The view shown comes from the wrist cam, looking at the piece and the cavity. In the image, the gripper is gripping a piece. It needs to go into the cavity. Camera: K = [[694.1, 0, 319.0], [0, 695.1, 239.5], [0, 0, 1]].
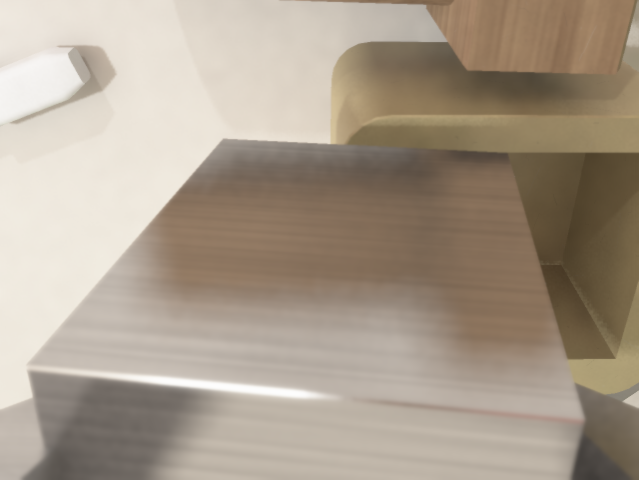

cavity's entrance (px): (522, 265)
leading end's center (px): (357, 270)
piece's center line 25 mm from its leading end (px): (343, 340)
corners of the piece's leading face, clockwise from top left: (223, 138), (507, 152), (477, 387), (237, 364)
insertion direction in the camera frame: [-0.01, -0.51, 0.86]
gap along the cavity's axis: 14.5 mm
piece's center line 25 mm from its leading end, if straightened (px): (366, 349)
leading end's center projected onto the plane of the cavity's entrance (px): (353, 234)
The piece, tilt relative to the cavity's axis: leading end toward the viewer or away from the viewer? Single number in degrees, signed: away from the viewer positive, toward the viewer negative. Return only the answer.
7
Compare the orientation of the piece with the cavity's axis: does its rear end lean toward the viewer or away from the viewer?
toward
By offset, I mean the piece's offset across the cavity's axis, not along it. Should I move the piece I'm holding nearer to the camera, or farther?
I should move it farther.
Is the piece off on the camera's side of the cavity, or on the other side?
the camera's side
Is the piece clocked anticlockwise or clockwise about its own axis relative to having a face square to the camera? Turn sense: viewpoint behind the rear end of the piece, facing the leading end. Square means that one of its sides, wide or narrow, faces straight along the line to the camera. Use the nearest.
anticlockwise
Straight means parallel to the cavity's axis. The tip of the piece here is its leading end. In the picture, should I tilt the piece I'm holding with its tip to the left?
Yes
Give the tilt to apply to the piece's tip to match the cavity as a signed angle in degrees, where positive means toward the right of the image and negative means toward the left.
-7°
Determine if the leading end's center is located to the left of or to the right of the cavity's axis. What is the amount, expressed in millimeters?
33.5 mm left
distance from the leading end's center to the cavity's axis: 39.4 mm
